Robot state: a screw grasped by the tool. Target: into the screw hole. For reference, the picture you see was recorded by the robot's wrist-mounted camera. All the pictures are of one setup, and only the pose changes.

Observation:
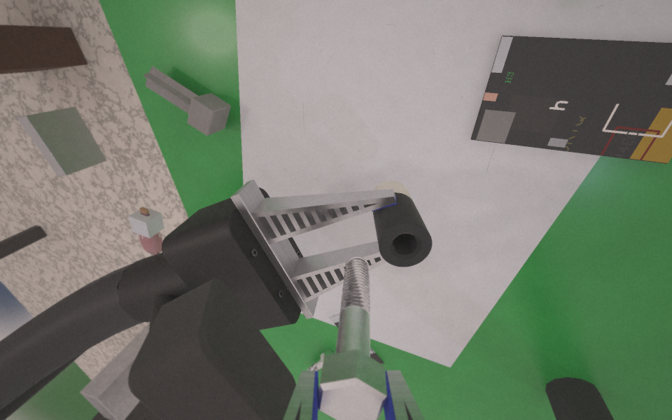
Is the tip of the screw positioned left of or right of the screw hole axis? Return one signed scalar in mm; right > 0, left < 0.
-25.0
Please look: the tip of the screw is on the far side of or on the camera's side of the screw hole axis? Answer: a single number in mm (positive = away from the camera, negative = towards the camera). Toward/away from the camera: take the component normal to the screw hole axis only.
+0.8
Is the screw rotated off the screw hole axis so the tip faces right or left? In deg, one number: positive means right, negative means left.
+3

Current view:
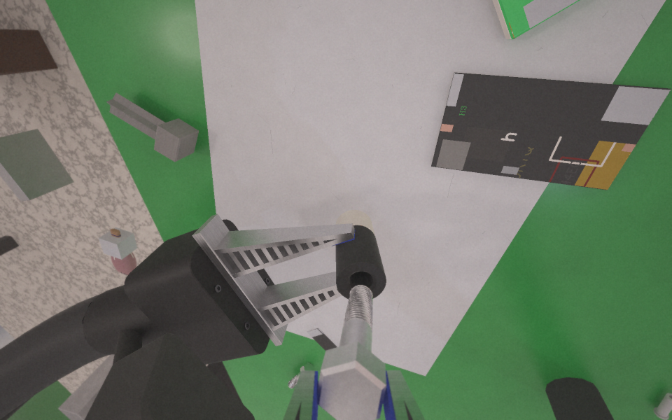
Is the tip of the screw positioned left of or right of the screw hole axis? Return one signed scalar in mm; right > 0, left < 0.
-0.8
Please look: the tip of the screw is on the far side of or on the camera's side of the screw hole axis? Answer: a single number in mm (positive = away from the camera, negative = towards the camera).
+1.5
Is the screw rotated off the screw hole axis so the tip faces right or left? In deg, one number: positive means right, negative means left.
+6

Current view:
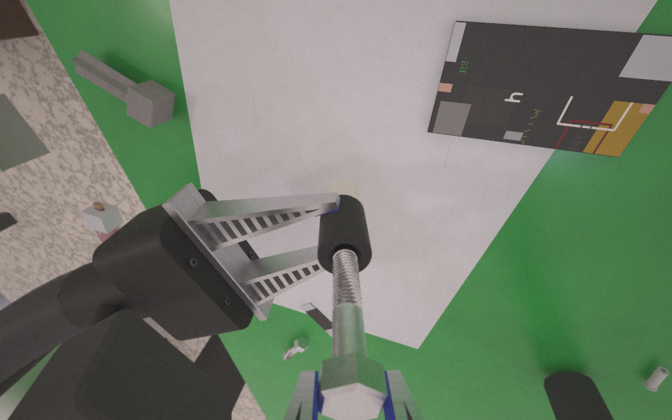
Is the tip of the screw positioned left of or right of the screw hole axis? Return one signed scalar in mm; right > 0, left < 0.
+0.1
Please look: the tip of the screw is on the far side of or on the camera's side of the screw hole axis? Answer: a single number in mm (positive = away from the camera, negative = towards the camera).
+0.1
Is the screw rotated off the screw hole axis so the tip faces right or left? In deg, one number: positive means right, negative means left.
0

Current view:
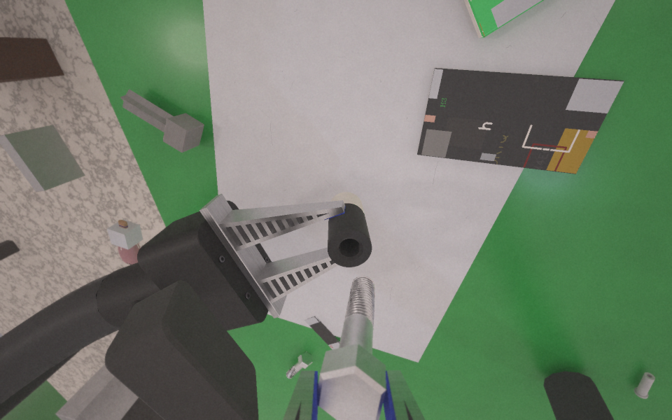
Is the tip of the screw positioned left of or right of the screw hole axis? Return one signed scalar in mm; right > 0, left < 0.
+4.9
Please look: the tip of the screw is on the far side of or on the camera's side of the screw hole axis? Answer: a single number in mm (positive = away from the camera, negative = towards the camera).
+3.3
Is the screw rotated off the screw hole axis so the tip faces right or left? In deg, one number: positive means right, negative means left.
+8

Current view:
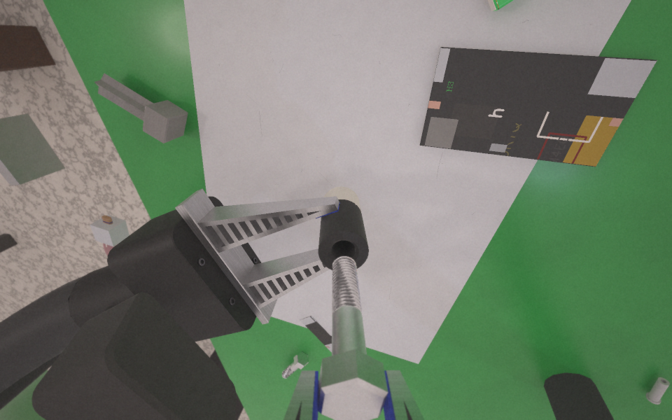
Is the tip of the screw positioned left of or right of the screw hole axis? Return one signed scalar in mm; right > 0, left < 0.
0.0
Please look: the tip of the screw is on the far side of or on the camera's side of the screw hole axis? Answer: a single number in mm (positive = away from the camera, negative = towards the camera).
0.0
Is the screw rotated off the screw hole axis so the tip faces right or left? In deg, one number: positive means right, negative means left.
0

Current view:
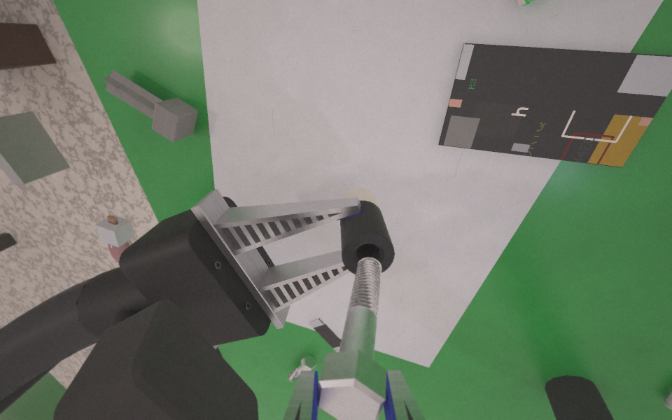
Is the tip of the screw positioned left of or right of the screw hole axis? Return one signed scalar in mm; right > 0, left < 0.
-0.3
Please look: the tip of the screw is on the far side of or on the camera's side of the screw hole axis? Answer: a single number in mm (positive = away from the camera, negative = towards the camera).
+1.7
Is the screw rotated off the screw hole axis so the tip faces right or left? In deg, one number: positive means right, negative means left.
+12

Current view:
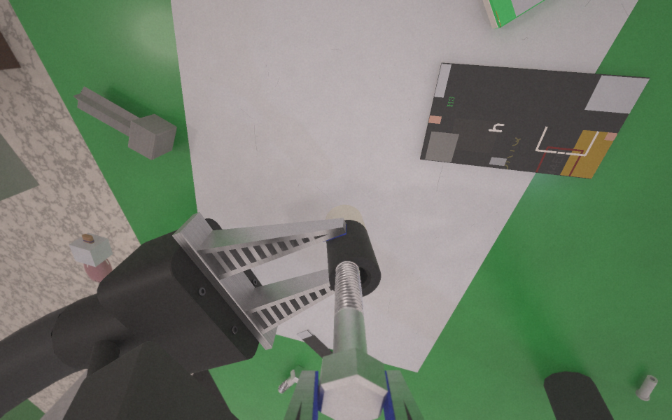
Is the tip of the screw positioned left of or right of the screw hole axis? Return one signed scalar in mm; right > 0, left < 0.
-3.1
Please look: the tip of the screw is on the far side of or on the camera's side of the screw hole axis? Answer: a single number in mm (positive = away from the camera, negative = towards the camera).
-6.6
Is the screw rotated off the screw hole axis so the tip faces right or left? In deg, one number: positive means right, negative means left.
+5

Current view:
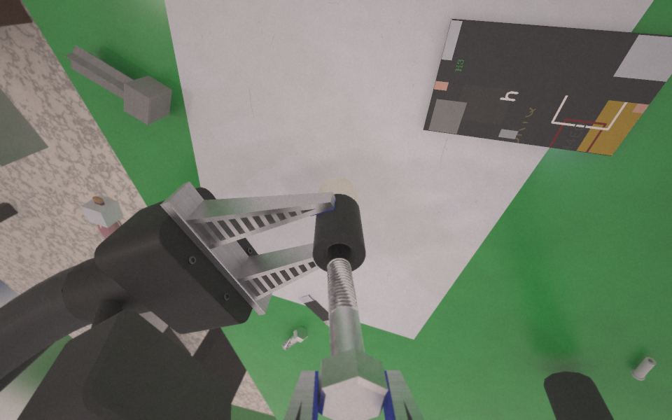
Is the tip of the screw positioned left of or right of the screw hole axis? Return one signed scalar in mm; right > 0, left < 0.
-0.3
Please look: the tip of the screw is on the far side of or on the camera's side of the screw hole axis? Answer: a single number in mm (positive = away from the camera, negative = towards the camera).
+3.2
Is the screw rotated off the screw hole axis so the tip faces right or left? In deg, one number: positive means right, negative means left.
-3
